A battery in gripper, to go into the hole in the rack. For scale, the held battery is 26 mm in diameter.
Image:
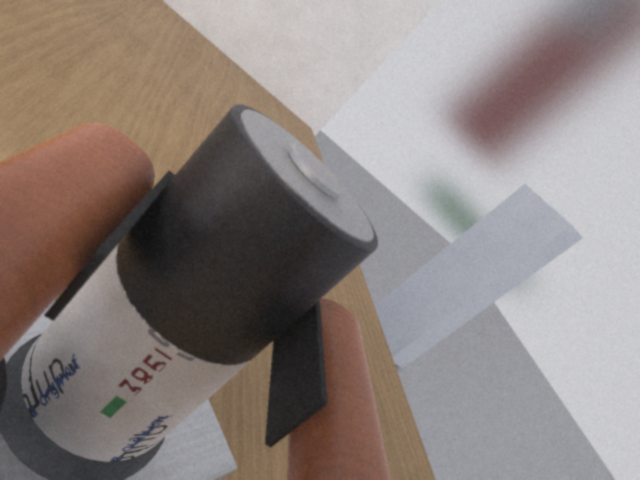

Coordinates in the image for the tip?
(106, 384)

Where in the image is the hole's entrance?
(94, 397)

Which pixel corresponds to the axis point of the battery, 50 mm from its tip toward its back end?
(311, 174)

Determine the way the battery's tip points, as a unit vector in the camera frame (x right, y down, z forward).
[-0.69, 0.66, 0.30]

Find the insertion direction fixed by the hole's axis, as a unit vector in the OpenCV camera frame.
[-0.68, 0.65, 0.35]

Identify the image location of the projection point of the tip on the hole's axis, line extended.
(104, 387)

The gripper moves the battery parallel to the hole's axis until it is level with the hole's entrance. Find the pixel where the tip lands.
(97, 393)

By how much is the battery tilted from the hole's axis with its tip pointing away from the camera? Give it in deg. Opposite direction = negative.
-3

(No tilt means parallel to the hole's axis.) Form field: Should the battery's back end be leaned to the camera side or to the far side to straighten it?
The back end should be leaned 3° to the camera side.

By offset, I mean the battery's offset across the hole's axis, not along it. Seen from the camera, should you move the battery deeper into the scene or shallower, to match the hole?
Shallower

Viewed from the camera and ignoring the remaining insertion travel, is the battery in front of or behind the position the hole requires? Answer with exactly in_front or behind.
behind

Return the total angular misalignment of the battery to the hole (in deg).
3°

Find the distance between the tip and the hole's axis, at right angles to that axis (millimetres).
0.8 mm
